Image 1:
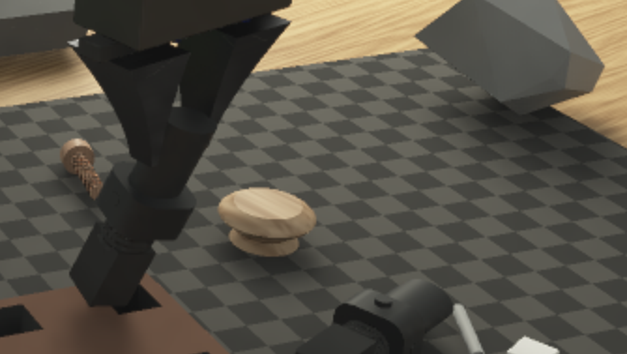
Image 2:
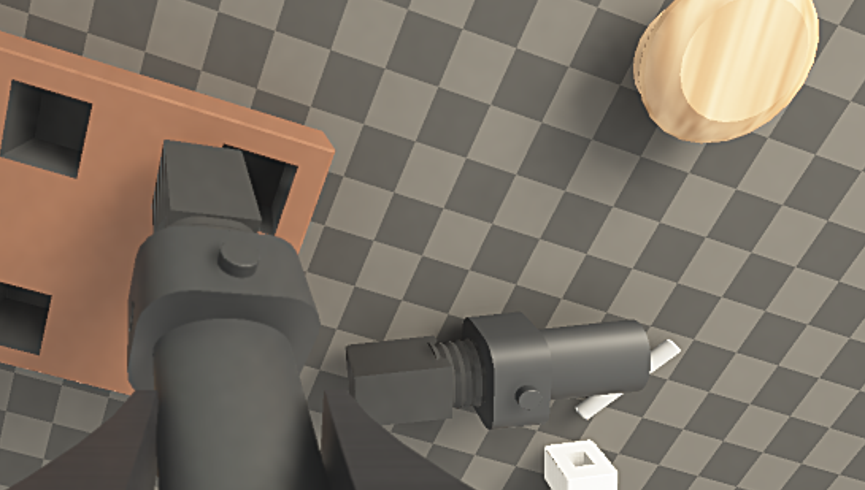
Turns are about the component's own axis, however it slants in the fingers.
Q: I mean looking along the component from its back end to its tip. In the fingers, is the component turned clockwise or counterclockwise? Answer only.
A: Clockwise
